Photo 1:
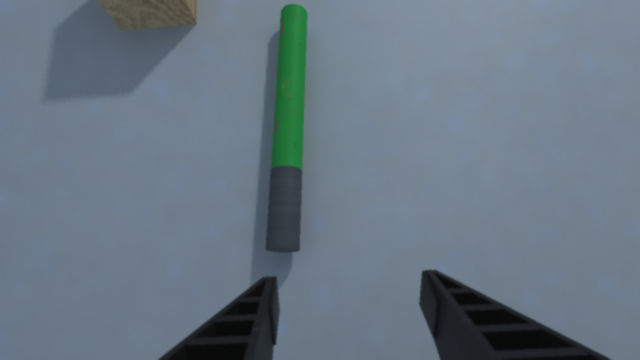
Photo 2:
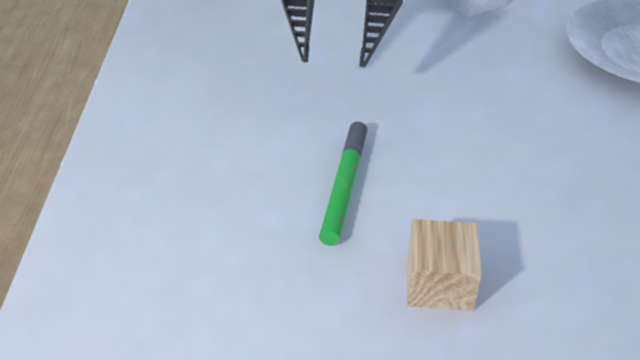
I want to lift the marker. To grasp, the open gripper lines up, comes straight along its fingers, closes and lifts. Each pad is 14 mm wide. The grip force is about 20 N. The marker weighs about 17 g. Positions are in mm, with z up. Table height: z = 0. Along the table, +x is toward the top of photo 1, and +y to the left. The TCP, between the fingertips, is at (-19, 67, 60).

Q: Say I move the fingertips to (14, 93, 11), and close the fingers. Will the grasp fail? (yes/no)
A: no

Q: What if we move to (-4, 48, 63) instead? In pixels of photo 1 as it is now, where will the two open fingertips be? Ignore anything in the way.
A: (338, 244) and (477, 238)

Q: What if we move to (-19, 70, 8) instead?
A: (285, 297) and (386, 292)

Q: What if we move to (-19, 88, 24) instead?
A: (236, 296) and (347, 291)
